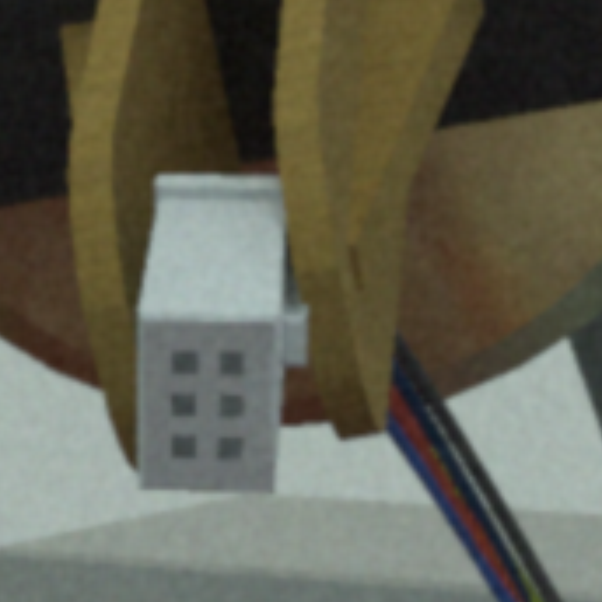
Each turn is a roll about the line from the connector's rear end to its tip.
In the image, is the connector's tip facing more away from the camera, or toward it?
Toward
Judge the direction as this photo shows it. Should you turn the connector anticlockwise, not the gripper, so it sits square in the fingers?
Yes
